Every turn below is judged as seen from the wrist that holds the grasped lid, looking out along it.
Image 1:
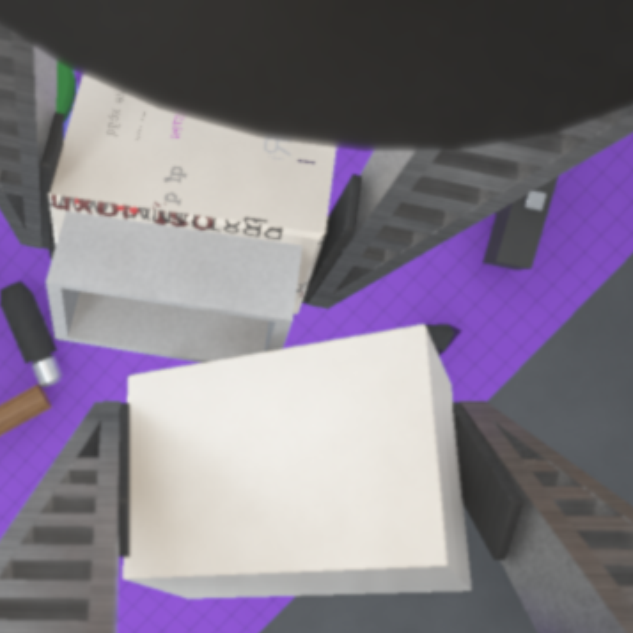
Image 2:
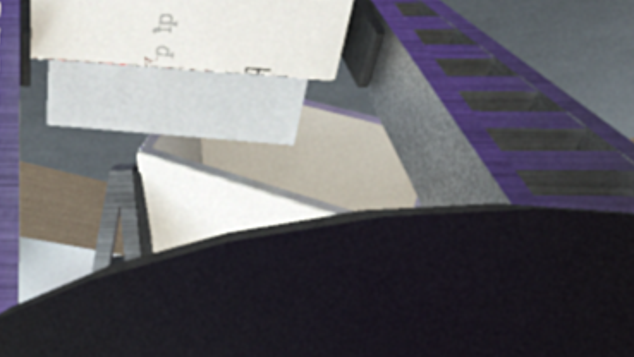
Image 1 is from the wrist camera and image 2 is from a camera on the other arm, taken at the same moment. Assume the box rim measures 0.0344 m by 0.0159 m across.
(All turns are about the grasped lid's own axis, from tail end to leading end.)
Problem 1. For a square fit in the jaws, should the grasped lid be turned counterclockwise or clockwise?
Clockwise
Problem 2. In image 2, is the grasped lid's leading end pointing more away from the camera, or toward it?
Toward
